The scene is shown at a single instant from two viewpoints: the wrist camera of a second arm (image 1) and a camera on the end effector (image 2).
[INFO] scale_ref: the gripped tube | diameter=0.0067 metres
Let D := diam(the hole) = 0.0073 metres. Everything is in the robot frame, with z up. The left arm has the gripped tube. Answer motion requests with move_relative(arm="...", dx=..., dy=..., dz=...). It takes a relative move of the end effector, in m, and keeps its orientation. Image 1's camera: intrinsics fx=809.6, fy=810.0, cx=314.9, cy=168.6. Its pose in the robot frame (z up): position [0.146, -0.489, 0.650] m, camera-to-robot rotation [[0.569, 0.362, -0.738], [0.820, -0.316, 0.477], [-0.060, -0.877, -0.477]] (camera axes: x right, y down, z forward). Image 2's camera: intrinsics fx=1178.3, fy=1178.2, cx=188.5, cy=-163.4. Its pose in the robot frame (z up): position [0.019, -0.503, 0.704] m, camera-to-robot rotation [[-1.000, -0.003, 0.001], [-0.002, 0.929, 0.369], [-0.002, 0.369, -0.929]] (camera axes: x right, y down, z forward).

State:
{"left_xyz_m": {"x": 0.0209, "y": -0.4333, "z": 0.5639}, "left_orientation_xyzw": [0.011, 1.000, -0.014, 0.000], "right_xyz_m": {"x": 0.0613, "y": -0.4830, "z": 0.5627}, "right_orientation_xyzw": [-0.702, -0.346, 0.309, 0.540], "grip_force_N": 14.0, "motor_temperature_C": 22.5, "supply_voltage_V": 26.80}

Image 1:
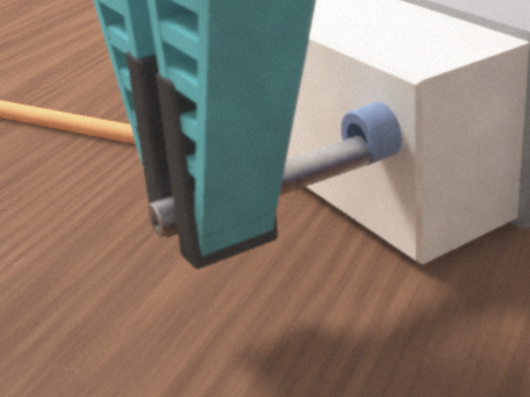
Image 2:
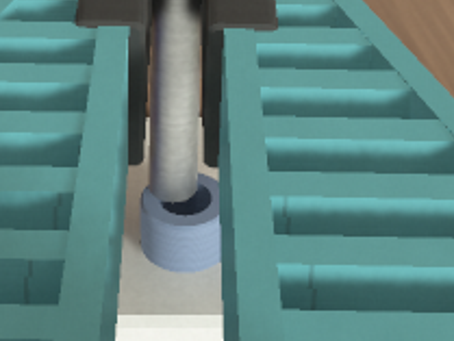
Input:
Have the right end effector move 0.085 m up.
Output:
move_relative(arm="right", dx=0.0000, dy=0.0000, dz=0.0850)

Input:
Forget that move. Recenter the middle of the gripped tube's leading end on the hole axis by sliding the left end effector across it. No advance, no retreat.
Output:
move_relative(arm="left", dx=-0.0017, dy=0.0000, dz=0.0021)
